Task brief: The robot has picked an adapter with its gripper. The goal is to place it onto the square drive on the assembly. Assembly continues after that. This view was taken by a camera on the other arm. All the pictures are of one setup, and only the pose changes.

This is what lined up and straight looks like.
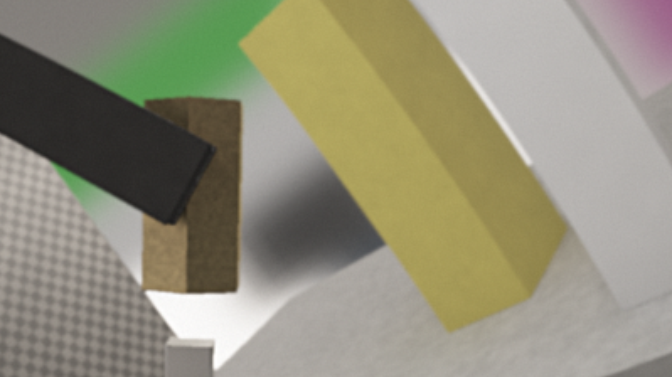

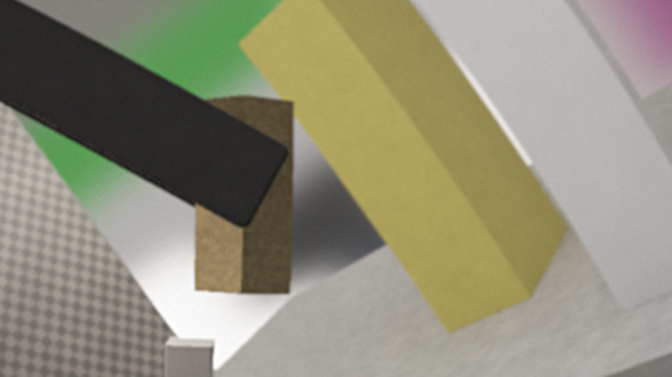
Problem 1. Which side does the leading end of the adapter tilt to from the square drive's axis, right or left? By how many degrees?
0°
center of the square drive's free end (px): (190, 341)
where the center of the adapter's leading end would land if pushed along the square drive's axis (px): (241, 344)

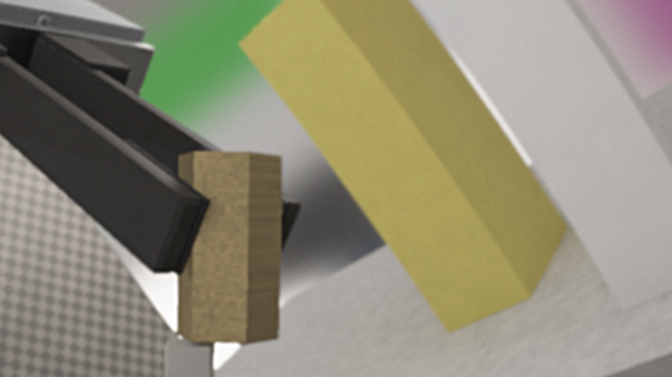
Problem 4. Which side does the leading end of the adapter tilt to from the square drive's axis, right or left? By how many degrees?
0°
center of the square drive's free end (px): (190, 341)
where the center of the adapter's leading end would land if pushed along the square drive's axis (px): (226, 339)

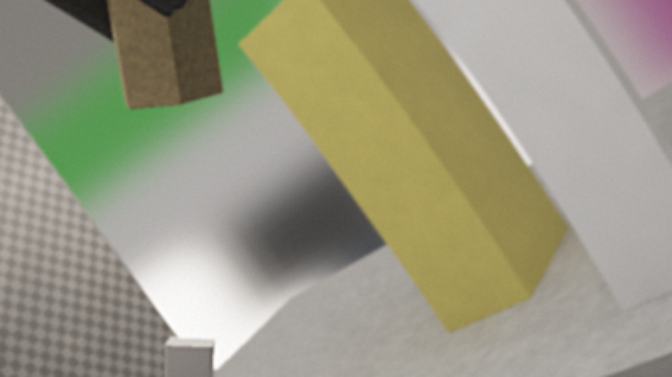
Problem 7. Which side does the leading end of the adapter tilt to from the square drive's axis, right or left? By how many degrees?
10° right
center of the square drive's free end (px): (190, 341)
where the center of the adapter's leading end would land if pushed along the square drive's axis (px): (168, 340)

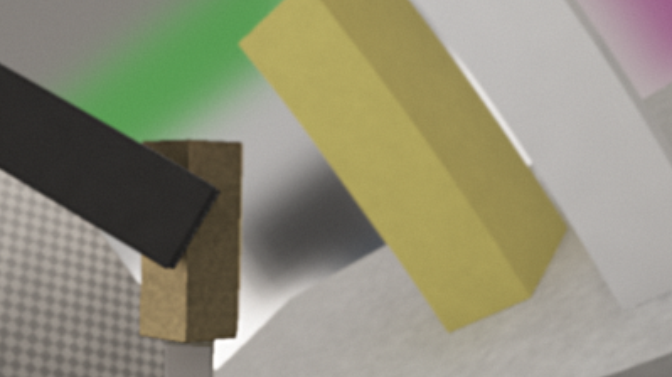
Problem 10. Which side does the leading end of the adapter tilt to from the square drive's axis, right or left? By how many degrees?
0°
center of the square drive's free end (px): (190, 341)
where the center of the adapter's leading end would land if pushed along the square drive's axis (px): (190, 345)
